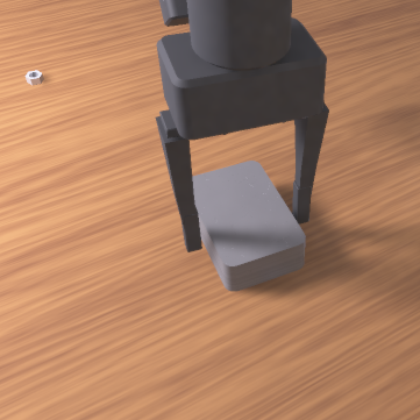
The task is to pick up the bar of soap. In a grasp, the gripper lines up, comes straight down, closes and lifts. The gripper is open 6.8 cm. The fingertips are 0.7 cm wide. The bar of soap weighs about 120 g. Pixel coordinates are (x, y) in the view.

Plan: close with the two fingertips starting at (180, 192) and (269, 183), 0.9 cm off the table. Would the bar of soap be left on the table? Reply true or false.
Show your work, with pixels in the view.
Way in: clear.
The fingers overlap it by 1.8 cm from their tips.
They only catch its edge, so the first finger pushes it aside.
Answer: true
